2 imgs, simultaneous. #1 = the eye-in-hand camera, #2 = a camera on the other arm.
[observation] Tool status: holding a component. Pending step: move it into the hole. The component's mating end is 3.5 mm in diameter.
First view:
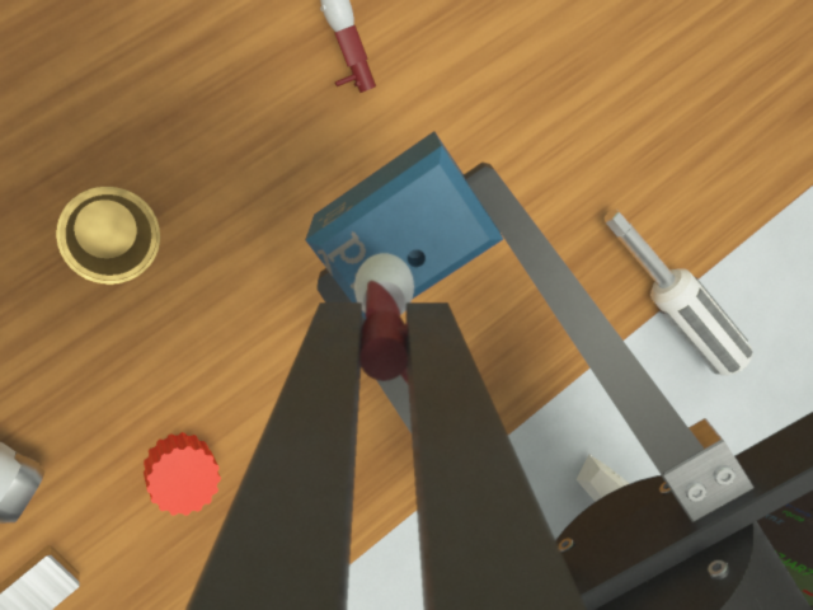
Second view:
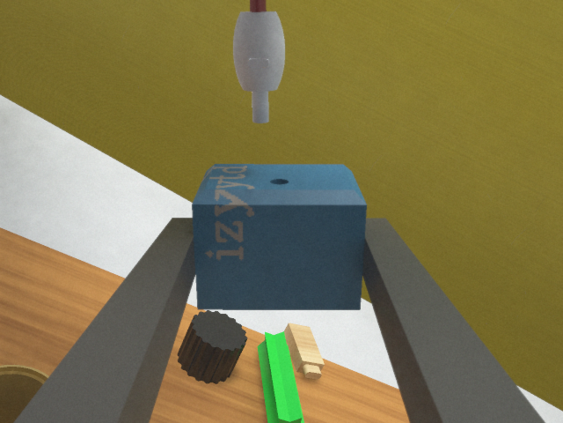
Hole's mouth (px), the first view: [416, 258]
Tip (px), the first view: [384, 261]
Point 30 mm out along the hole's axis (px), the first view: [423, 305]
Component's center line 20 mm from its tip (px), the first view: [384, 296]
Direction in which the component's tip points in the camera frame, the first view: [-0.02, -0.35, 0.93]
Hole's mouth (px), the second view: [279, 181]
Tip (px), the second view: [260, 121]
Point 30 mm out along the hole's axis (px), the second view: [280, 35]
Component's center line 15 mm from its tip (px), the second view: [259, 50]
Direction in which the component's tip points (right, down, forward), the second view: [0.01, 0.93, 0.36]
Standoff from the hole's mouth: 11.7 mm
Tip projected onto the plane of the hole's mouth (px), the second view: [261, 173]
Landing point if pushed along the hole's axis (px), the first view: [384, 246]
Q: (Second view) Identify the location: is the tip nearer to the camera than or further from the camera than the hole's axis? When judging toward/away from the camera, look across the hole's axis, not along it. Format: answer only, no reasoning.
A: Further
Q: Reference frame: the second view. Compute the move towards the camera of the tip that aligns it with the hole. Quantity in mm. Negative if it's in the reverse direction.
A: +6.2
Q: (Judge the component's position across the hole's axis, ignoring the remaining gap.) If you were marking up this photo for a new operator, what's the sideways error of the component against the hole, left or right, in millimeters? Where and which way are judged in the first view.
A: Left, 6.7 mm
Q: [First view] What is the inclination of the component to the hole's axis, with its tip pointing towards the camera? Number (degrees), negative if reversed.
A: +1
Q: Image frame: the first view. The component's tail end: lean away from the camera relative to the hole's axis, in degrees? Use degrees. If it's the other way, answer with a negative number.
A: +1
